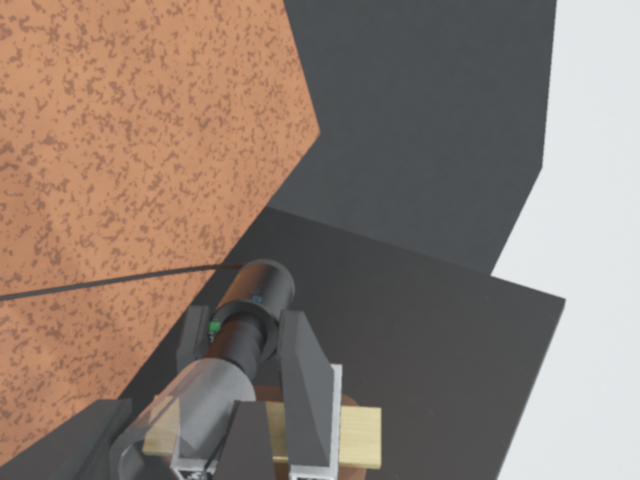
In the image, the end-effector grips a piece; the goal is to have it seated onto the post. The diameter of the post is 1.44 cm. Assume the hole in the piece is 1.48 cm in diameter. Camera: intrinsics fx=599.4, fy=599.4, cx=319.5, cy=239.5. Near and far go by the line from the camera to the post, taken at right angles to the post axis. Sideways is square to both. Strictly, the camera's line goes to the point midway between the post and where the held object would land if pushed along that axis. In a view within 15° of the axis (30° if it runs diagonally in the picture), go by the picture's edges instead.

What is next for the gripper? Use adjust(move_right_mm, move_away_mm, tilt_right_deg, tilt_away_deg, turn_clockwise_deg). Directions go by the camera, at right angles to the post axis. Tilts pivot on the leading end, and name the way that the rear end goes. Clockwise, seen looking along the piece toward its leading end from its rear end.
adjust(0.0, 0.0, 7, -1, 0)
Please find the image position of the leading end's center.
(215,397)
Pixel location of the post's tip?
(224,377)
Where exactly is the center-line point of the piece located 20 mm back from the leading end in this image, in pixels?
(182,441)
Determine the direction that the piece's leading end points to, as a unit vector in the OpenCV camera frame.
[0.17, -0.19, 0.97]
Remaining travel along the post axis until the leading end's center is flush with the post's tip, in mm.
10.1 mm
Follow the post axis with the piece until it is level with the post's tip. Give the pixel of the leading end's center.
(224,377)
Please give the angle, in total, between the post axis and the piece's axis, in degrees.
7°
